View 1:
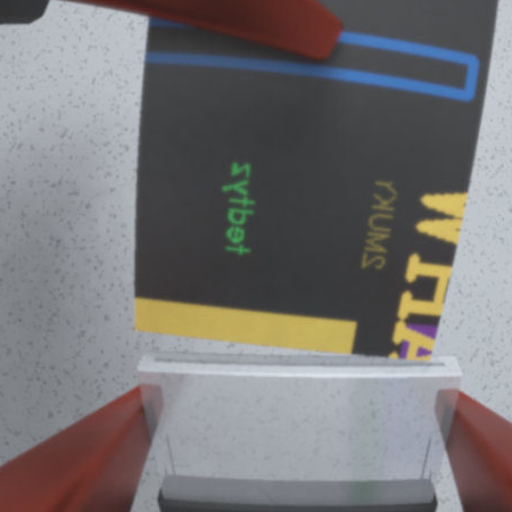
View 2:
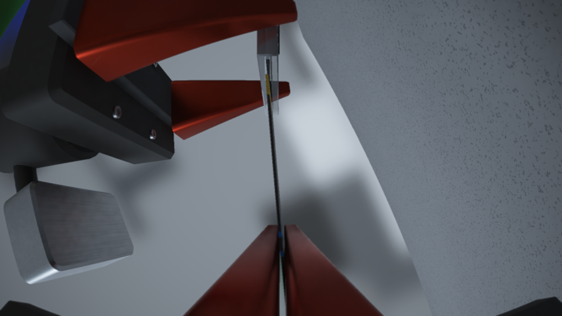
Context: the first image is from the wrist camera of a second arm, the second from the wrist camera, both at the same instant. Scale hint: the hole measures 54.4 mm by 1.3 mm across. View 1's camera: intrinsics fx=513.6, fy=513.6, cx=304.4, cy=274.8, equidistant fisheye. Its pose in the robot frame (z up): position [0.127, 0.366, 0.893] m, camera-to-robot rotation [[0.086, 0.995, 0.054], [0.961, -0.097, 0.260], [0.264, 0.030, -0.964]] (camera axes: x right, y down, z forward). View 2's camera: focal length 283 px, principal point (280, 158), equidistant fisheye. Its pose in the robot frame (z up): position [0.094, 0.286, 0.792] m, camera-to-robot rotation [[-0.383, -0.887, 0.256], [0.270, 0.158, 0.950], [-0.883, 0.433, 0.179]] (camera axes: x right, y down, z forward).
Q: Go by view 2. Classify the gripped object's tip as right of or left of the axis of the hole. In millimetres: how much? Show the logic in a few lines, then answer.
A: Tip at (269, 98), hole at (270, 92)
Gap along the axis ≈ 3.7 mm
Pushed straight in, it lands at (269, 89)
Its miss has a component of 0.7 px left
Scale that way ≈ 2.5 px/mm
Offset = 0.7 / 2.5 = 0.3 mm
=> left, 0.3 mm

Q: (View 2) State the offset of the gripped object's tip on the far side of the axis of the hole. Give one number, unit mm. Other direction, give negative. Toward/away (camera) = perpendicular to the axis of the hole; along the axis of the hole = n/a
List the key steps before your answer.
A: View 2: tip at (269, 98), hole at (270, 92)
View 1: tip at (283, 347), hole at (299, 364)
Let g be the gap along the axis, d the offset away from view 2's camera, and s the offset to the right in view 2
s ≈ -0.3 mm
In view 2 it looks 2.3 mm out along the axis: 0.92 g + 0.39 d = 2.3
In view 1 it looks -2.9 mm across the axis (right is positive): 1.0 d + 0.02 s = -2.9
Solving: g = 3.7 mm, d = -2.9 mm
=> -2.9

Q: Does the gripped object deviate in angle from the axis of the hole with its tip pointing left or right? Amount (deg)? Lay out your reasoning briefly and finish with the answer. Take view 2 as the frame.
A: Tip at (269, 98)
50 mm back along its center line: (280, 227)
If it were straight, that would be at (273, 229)
The difference has a component of 7.9 px right
At about 2.69 px/mm, that's 7.9 / 2.69 = 2.9 mm
Its back end leans asin(2.9 / 50) = 3° that way, so its tip points left
=> left, 3°

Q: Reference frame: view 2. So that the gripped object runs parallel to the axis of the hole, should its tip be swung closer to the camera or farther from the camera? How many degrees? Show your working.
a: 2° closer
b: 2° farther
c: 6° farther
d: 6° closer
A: If it were straight, the gripped object would be seen about 68° from end-on
It's seen about 74° from end-on
Its back end leans 74 - 68 = 6° farther from the camera, so its tip points closer to the camera
=> c
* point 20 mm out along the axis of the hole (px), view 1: (301, 262)
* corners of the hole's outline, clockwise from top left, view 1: (159, 358), (439, 362), (440, 366), (158, 361)
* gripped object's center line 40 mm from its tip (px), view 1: (311, 117)
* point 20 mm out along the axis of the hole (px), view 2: (271, 140)
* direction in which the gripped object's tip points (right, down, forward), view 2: [-0.09, -0.99, 0.07]
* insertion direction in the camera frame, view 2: [-0.03, -0.98, 0.17]
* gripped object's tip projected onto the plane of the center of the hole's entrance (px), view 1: (283, 364)

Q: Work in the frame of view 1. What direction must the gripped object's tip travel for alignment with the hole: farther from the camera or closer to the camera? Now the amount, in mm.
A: farther, 0.1 mm
